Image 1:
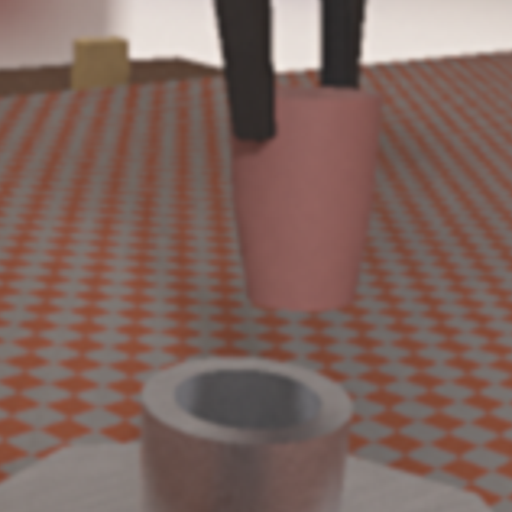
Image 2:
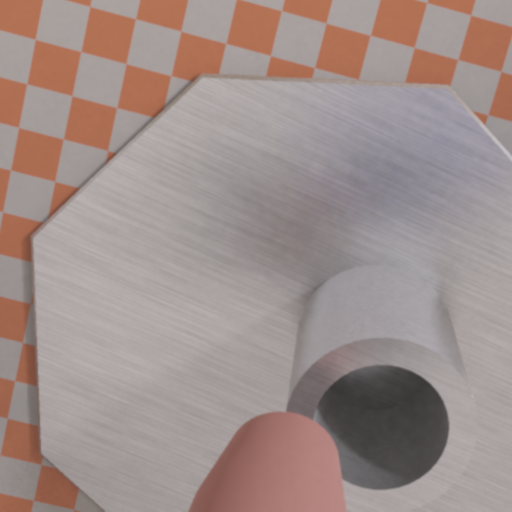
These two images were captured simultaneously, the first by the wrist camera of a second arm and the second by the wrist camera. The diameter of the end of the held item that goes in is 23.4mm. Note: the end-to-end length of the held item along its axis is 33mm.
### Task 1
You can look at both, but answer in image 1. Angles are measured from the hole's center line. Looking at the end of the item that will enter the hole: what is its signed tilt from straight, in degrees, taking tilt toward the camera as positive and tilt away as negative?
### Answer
6°
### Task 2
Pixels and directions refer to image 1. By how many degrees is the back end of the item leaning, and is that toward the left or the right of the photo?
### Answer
4°, toward the left.
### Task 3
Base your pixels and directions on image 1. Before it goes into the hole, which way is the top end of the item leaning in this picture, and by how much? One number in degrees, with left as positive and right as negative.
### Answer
4°
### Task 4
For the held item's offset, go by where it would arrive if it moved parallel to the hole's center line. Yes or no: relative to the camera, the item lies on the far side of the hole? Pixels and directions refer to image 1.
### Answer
Yes
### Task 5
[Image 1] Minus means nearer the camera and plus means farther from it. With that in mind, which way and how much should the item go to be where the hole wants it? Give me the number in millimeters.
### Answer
-14.5 mm
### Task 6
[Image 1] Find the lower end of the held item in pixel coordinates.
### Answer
(300, 297)
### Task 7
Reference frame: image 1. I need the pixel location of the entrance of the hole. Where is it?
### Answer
(248, 397)
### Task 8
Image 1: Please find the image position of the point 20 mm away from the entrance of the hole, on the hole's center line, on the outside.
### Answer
(257, 279)
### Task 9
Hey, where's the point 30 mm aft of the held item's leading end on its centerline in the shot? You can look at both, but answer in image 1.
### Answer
(304, 114)
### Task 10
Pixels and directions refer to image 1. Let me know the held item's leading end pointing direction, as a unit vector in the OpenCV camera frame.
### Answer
[-0.04, 0.95, 0.32]
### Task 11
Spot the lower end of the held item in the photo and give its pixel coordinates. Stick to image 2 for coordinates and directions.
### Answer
(283, 460)
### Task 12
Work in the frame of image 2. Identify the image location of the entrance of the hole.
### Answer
(381, 428)
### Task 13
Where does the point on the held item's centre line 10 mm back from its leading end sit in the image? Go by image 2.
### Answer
(275, 497)
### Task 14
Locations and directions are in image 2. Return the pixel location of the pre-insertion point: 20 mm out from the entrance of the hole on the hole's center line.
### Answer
(384, 485)
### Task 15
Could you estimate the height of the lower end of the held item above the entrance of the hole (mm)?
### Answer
12.7 mm
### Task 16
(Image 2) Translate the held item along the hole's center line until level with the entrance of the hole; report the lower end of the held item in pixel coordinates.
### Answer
(287, 425)
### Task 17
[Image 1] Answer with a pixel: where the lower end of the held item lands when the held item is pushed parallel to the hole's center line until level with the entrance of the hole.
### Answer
(294, 367)
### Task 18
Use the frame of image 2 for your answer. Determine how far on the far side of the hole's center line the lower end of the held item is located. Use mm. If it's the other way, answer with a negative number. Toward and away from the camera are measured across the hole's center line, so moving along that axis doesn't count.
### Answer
0.0
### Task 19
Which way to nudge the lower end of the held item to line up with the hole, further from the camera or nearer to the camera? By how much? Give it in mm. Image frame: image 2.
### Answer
0.0 mm
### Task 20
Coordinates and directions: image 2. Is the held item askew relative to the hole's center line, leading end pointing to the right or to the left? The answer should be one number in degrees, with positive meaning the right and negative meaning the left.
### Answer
3
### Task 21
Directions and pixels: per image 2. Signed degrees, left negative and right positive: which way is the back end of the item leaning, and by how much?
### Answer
-3°
